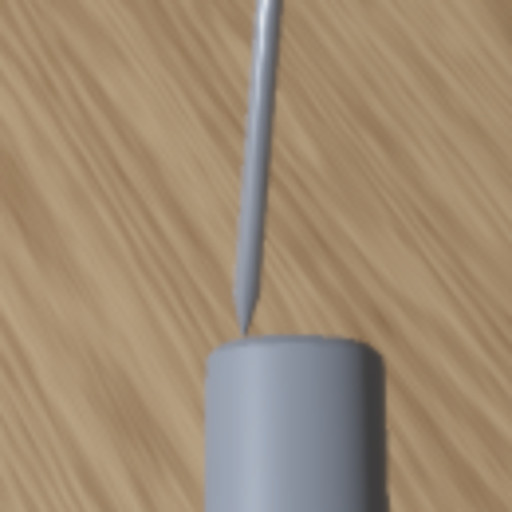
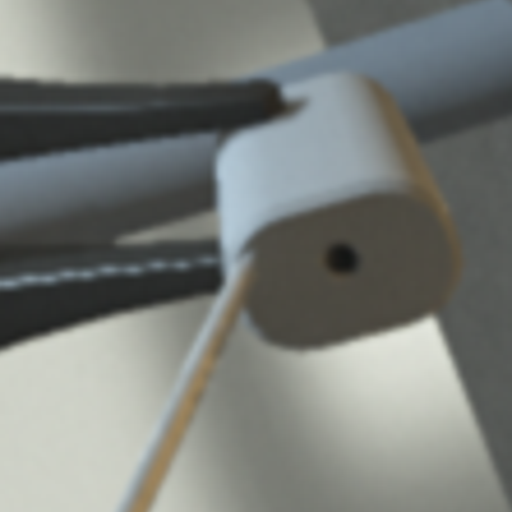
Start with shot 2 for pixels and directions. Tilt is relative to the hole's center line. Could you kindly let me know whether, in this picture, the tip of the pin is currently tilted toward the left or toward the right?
The tip is tilted toward the right.

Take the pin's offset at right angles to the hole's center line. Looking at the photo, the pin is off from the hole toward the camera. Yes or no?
Yes

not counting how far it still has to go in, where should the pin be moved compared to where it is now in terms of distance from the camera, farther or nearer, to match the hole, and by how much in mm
farther, 3 mm

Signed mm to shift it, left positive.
-7 mm

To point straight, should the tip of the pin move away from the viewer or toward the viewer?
away
